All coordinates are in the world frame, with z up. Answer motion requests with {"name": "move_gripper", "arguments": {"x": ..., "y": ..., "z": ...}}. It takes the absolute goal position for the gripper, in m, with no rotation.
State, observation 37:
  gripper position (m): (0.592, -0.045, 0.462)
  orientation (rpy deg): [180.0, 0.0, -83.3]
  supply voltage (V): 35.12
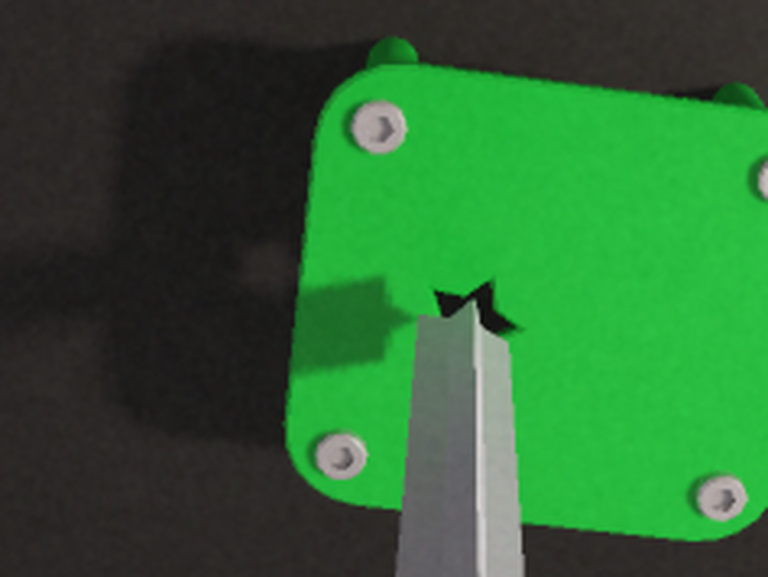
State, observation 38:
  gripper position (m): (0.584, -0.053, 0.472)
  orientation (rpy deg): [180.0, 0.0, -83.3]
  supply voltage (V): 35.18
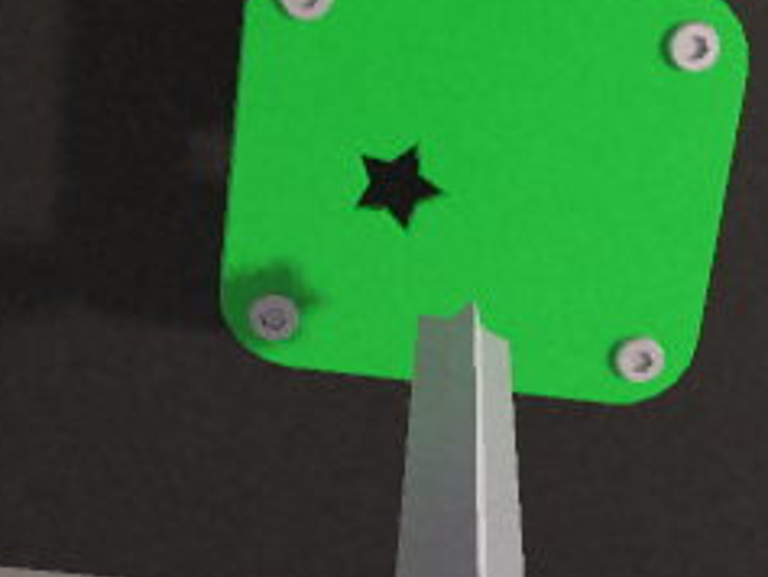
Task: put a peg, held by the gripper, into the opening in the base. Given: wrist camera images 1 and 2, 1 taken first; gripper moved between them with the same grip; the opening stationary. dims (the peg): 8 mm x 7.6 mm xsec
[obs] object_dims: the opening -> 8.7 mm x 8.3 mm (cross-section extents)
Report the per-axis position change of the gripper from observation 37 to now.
(-0.008, -0.008, 0.010)

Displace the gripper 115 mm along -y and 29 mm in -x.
{"name": "move_gripper", "arguments": {"x": 0.555, "y": -0.168, "z": 0.472}}
